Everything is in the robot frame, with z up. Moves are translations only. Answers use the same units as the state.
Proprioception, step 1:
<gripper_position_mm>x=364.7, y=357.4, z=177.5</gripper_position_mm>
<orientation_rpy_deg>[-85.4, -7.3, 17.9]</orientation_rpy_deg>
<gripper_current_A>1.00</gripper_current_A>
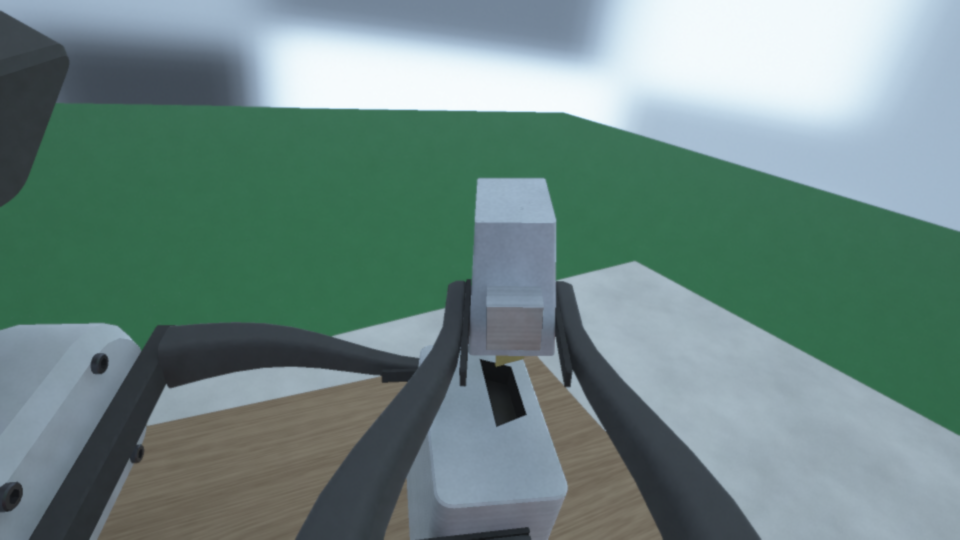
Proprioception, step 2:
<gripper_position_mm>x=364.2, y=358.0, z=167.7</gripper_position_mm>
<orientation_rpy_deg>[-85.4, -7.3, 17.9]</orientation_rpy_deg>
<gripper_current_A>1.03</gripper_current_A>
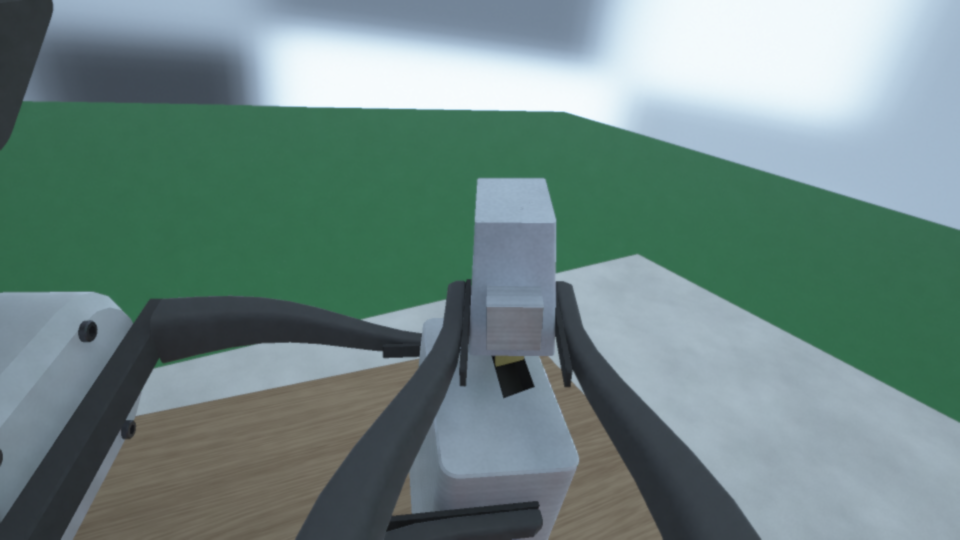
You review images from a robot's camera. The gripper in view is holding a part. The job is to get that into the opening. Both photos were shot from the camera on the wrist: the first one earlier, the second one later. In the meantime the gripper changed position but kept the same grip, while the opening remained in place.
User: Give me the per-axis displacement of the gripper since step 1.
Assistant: x=-0.5, y=0.6, z=-9.8
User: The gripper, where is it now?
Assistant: x=364.2, y=358.0, z=167.7
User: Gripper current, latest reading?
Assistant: 1.03 A
